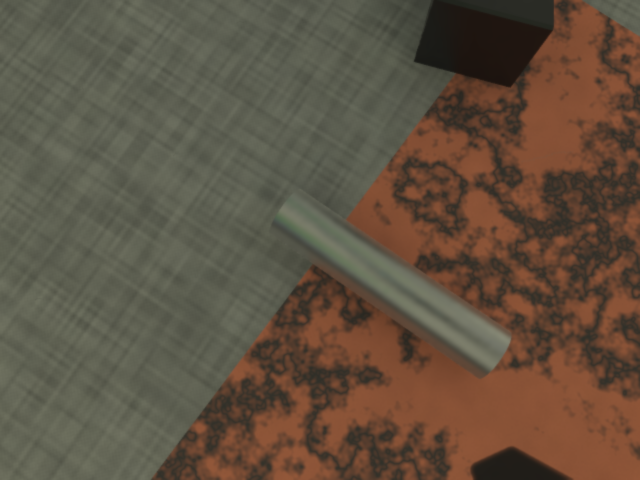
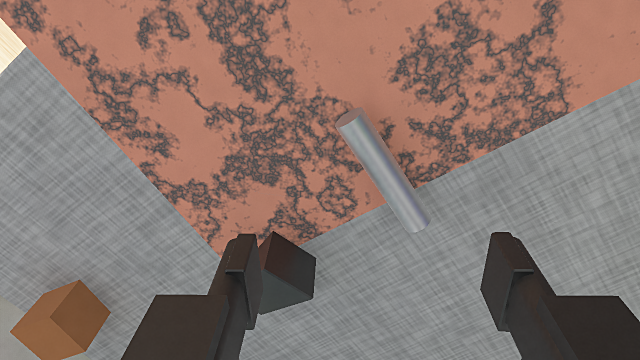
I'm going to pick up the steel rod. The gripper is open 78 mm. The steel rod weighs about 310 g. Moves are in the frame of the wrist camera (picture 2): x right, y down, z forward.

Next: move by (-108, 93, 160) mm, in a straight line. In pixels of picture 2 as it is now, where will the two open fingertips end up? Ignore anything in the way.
(147, 343) and (250, 343)

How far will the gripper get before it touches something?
All the way

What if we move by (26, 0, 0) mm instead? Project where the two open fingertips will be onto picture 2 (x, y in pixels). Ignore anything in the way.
(333, 262) and (560, 262)

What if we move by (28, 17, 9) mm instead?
(338, 301) and (551, 302)

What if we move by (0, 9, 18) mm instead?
(266, 275) and (466, 275)

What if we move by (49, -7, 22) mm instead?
(388, 233) and (585, 232)
